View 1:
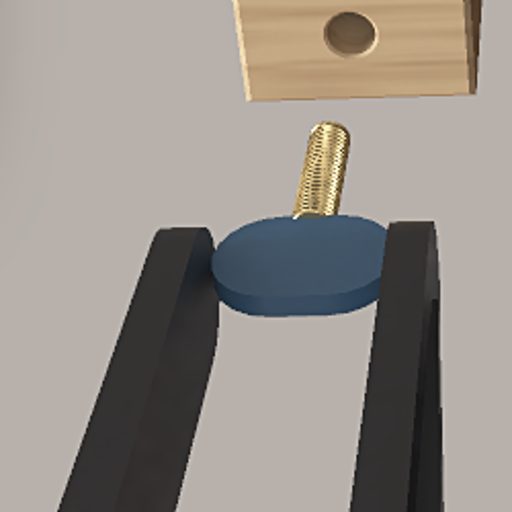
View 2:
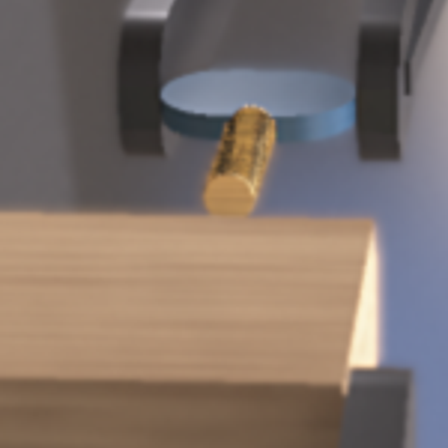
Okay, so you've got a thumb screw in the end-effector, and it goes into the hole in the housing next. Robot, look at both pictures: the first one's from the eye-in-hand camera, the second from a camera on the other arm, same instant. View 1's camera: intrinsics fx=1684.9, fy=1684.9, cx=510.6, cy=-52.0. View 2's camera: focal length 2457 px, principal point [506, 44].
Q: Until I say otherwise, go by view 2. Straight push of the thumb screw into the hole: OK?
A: Yes. It's lined up and straight, so slide it straight in.
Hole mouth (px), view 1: [350, 35]
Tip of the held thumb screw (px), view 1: [330, 137]
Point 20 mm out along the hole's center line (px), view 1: [329, 142]
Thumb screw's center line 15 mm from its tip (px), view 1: [311, 234]
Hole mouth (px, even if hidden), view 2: [190, 311]
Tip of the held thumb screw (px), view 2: [228, 198]
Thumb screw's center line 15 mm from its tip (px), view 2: [253, 125]
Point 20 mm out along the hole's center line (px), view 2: [229, 194]
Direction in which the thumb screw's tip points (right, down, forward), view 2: [-0.02, 0.32, -0.95]
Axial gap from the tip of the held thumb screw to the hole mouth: 19.2 mm
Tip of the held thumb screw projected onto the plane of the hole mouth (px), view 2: [190, 311]
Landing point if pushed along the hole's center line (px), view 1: [350, 35]
